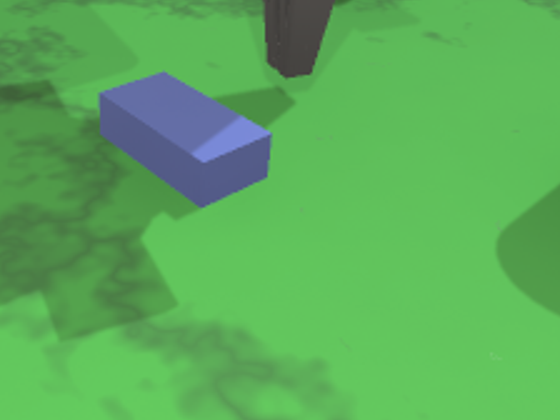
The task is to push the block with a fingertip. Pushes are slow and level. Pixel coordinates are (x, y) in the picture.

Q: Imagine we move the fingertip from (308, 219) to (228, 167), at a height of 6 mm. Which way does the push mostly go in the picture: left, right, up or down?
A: left

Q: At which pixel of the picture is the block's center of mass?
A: (181, 134)

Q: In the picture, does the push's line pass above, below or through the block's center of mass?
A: Through it

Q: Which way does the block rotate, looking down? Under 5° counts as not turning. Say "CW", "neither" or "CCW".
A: neither
